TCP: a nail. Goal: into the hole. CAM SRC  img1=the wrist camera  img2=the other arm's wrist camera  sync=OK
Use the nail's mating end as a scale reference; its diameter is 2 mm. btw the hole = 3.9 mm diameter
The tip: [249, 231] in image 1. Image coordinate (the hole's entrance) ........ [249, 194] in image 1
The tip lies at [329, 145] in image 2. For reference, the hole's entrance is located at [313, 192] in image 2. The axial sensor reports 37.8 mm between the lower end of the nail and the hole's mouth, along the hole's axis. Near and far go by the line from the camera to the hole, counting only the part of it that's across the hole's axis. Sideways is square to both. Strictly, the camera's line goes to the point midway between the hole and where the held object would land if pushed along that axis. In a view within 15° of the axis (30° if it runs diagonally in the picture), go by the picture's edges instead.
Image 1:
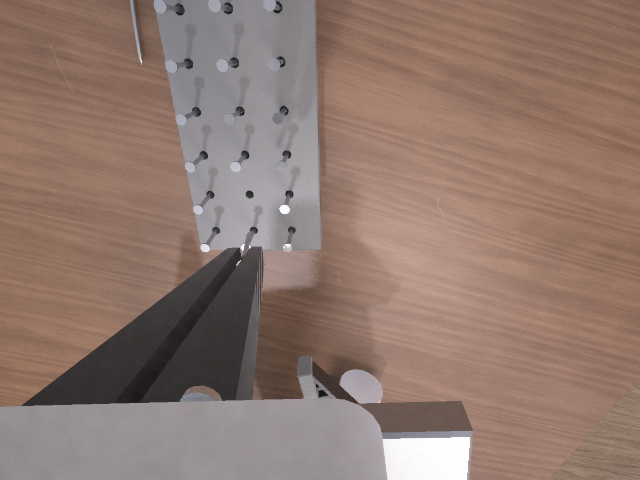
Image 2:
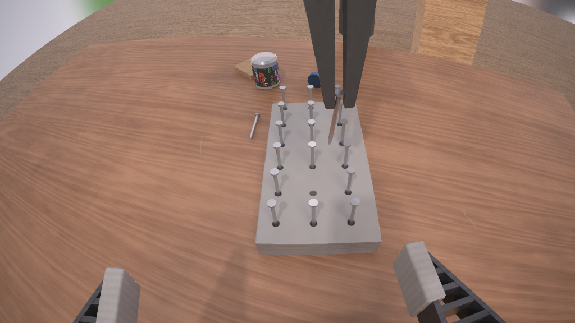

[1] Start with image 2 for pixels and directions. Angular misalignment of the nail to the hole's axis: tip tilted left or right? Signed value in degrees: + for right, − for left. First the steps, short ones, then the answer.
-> Tip at [329, 145]
20 mm back along its center line: [336, 108]
If it were straight, that would be at [330, 109]
The difference has a component of 6.2 px right
At about 2.47 px/mm, that's 6.2 / 2.47 = 2.5 mm
Its tail end leans asin(2.5 / 20) = 7° that way, so its tip points left
=> -7
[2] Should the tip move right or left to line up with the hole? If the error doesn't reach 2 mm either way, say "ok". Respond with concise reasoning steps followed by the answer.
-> Tip at [329, 145], hole at [313, 192]
Gap along the axis ≈ 37.8 mm
Pushed straight in, it lands at [326, 194]
Its miss has a component of 13.8 px right
Scale that way ≈ 1.83 px/mm
Offset = 13.8 / 1.83 = 7.5 mm
=> left
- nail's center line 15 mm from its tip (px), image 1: [246, 248]
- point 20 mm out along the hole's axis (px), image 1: [240, 210]
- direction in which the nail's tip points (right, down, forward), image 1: [-0.10, -0.44, 0.89]
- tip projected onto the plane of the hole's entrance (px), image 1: [265, 197]
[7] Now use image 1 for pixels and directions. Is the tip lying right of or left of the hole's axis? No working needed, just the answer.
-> right
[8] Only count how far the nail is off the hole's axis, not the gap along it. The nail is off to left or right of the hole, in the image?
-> Right
